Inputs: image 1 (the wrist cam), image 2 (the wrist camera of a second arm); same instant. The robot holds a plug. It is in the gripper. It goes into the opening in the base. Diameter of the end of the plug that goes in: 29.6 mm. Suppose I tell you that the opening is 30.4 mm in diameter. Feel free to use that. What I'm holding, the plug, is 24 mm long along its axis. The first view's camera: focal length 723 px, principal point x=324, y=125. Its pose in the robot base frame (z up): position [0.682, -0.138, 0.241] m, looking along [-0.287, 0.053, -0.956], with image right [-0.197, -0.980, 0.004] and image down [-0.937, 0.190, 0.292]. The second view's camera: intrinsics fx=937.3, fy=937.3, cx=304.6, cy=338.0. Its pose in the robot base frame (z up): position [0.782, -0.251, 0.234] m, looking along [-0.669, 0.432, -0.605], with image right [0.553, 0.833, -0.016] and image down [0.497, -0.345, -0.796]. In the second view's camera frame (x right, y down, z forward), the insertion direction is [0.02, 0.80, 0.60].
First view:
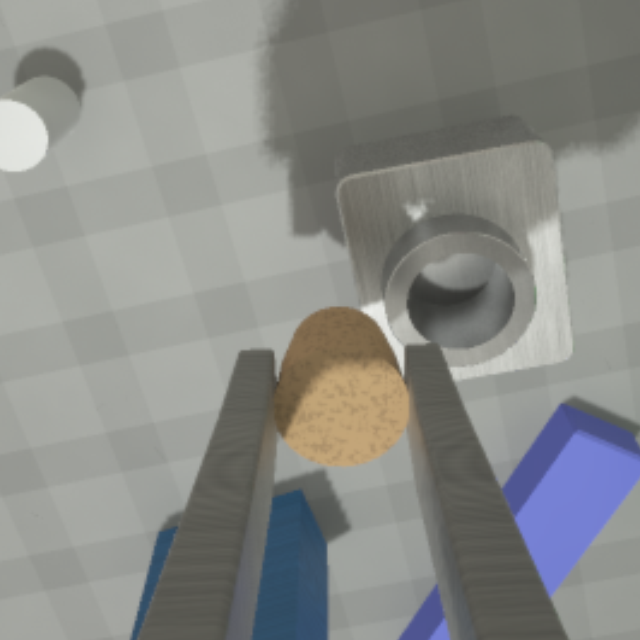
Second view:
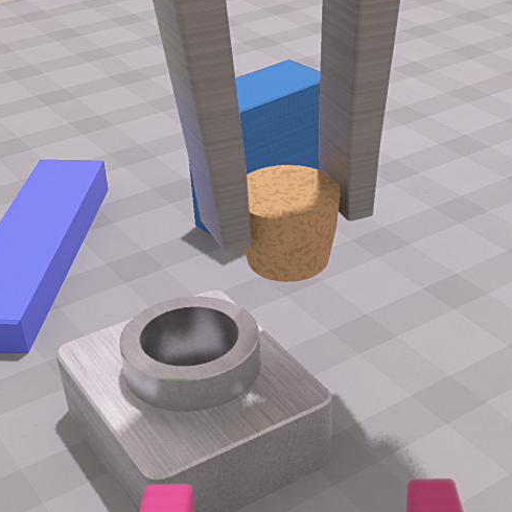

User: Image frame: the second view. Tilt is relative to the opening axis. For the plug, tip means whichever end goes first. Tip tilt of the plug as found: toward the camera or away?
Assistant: As found, the tip is tilted 1.9° away from the camera.
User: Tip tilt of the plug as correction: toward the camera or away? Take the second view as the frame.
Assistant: As correction, the tip should be tilted 1.9° toward the camera.
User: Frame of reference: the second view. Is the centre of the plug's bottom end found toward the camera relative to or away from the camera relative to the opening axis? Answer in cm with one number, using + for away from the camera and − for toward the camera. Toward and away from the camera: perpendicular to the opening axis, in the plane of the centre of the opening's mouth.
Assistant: 1.38
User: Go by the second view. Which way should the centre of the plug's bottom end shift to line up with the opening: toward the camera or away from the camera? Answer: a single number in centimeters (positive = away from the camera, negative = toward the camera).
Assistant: -1.38
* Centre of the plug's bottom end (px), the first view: x=338, y=350
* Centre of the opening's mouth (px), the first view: x=460, y=302
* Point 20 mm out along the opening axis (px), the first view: x=475, y=343
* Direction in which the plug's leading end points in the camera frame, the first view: [-0.01, -0.26, 0.97]
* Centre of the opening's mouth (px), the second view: x=189, y=335
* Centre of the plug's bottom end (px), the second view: x=288, y=258
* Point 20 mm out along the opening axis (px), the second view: x=183, y=281
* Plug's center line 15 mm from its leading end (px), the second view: x=287, y=216
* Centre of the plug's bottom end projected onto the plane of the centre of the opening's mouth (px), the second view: x=289, y=302
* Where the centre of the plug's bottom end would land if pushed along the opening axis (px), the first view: x=337, y=315
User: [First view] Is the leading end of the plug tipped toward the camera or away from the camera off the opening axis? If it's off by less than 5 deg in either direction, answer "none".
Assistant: none
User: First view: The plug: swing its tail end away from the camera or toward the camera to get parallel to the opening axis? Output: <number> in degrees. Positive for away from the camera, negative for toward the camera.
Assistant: 2.0
